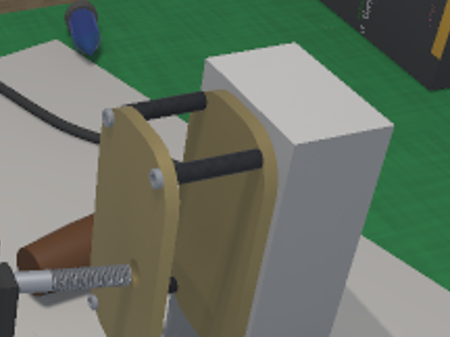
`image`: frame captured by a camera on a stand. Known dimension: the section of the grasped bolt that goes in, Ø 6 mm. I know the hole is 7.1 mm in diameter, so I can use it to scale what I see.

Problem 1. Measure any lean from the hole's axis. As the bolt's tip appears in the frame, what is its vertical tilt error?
Tip tilted down

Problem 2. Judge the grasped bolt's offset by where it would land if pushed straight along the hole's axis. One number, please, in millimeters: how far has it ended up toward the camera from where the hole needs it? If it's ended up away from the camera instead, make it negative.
-3.7 mm
